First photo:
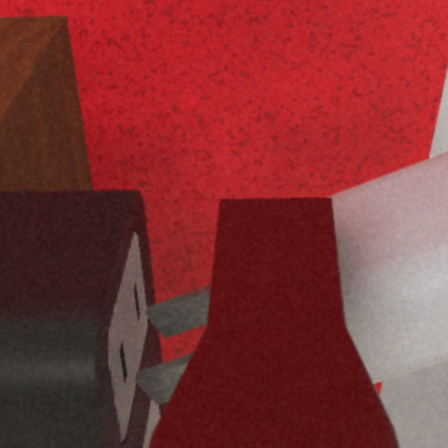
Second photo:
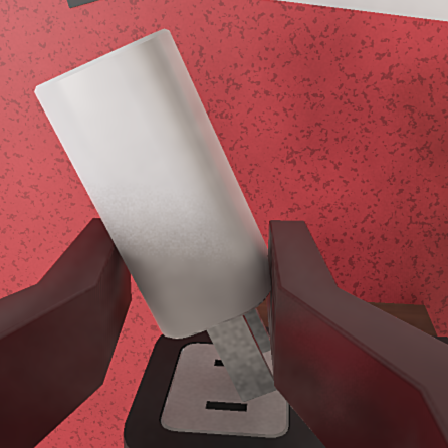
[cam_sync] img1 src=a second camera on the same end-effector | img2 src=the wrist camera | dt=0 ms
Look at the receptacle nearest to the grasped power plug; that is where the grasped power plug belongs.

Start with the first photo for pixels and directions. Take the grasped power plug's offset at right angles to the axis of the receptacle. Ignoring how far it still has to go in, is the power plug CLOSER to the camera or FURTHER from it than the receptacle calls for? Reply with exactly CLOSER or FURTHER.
FURTHER
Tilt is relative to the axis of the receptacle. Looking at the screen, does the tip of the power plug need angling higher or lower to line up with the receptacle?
Higher
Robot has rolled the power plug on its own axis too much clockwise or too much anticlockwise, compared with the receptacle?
anticlockwise
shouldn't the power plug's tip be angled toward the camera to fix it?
yes
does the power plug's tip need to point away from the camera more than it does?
no
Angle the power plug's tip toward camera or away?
toward
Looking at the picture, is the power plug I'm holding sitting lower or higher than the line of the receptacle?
lower
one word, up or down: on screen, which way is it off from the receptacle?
down
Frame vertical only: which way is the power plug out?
Toward the bottom
